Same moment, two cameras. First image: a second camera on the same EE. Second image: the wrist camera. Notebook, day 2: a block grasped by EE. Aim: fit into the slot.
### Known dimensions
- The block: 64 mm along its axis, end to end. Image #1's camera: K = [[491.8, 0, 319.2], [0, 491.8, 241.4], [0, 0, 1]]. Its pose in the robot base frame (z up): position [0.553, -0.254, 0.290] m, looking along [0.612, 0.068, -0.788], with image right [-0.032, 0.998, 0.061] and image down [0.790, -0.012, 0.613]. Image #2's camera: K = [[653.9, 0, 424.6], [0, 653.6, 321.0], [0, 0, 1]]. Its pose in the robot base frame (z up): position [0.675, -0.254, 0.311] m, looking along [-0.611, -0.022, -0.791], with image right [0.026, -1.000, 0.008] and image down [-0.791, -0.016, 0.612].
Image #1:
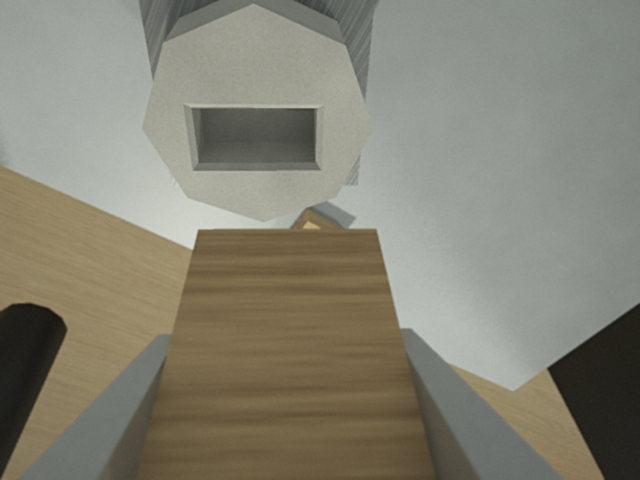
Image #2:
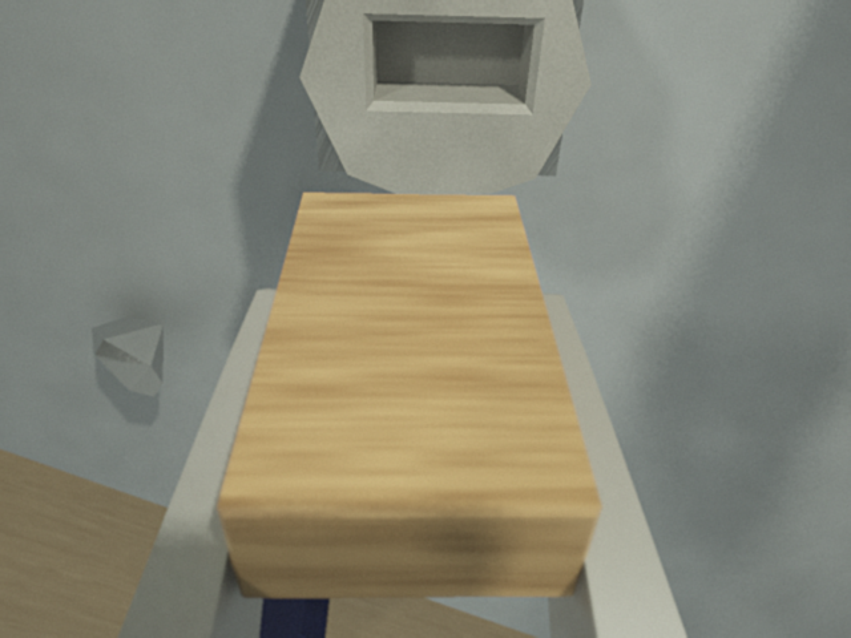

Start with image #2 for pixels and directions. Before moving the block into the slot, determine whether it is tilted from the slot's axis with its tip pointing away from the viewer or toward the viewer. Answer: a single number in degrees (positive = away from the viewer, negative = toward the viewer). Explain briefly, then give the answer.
Tip at (409, 231)
50 mm back along its center line: (410, 452)
If it were straight, that would be at (404, 452)
The difference has a component of 0.6 px away from the viewer
At about 5.89 px/mm, that's 0.6 / 5.89 = 0.1 mm
Its tail end leans asin(0.1 / 50) = 0° that way
So: 0
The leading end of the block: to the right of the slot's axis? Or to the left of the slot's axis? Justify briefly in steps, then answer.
Tip at (409, 231), slot at (451, 66)
Gap along the axis ≈ 69.9 mm
Pushed straight in, it lands at (412, 96)
Its miss has a component of 41.1 px to the left
Scale that way ≈ 3.91 px/mm
Offset = 41.1 / 3.91 = 10.5 mm
So: Left
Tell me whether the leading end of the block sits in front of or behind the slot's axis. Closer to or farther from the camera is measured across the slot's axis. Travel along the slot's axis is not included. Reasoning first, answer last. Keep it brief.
Image #2: tip at (409, 231), slot at (451, 66)
Image #1: tip at (288, 255), slot at (256, 138)
Let g be the gap along the axis, d the offset away from image #2's camera, and s the offset to the right in image #2
s ≈ -10.5 mm
In image #2 it looks 25.4 mm out along the axis: 0.29 g + 0.95 d + 0.1 s = 25.4
In image #1 it looks 22.9 mm out along the axis: 0.44 g - 0.88 d + 0.19 s = 22.9
Solving: g = 69.7 mm, d = 6.6 mm
So: Behind
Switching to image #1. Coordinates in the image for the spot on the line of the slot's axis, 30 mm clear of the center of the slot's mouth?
(251, 187)
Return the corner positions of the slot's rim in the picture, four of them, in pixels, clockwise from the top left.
(190, 109), (317, 110), (315, 165), (197, 165)
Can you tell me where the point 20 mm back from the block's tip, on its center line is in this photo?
(288, 328)
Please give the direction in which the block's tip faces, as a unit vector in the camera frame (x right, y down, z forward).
[-0.05, -0.61, 0.79]
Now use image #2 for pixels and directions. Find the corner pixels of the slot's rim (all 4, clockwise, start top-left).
(371, 22), (535, 26), (526, 107), (373, 103)
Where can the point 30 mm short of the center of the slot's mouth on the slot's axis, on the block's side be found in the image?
(457, 108)
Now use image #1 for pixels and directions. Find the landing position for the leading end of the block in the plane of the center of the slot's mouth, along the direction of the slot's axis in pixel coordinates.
(286, 116)
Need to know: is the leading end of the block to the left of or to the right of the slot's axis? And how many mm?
9.4 mm right
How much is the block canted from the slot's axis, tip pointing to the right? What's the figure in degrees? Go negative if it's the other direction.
1
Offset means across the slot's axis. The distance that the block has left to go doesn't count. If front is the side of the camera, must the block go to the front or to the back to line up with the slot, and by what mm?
To the back, 8.3 mm.
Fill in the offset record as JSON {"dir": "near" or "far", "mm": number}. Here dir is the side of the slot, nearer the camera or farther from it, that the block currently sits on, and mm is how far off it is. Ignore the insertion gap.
{"dir": "near", "mm": 8.3}
